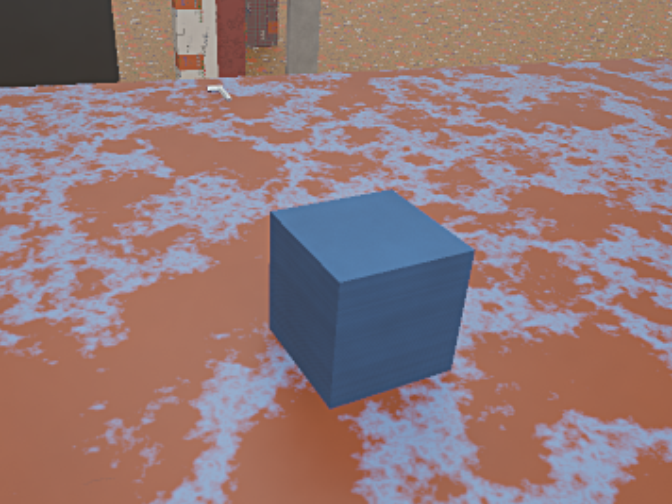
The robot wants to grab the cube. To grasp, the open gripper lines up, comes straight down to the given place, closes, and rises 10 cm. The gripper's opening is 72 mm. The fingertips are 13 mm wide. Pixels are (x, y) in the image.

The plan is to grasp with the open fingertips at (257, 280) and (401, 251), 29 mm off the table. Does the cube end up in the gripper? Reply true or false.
true
